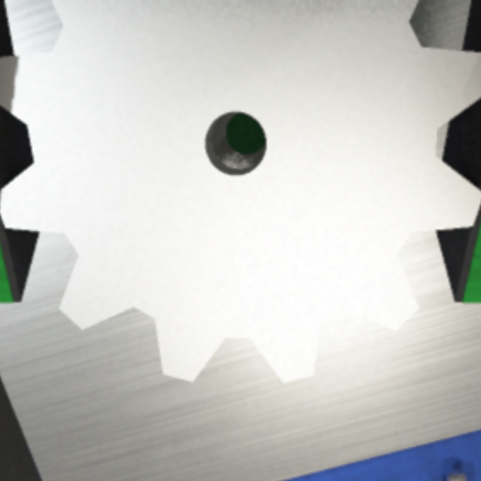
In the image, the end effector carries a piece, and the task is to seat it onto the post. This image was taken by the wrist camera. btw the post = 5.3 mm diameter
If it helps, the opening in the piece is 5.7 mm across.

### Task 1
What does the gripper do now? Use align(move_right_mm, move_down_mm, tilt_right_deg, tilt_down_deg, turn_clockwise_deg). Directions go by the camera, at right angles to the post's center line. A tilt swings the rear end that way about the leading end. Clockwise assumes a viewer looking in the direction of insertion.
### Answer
align(0.0, 0.1, 0, 0, 0)

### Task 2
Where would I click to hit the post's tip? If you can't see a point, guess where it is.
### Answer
[246, 133]

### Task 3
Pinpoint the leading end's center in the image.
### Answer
[239, 139]

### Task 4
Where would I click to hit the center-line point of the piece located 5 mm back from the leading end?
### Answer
[237, 142]

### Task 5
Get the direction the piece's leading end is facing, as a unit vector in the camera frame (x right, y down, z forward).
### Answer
[0.04, -0.33, 0.94]

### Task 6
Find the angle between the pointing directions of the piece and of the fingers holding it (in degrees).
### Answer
63°

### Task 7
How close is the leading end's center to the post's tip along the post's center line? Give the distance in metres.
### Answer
Can't tell exactly when looking along the axis: about 0.0140 to 0.0260 m. A side view would settle it.

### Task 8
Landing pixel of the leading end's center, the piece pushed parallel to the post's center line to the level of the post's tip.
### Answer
[246, 132]

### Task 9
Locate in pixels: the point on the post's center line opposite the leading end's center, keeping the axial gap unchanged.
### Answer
[239, 140]

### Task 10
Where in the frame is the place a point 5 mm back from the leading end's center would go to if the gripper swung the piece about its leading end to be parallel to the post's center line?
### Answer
[237, 142]
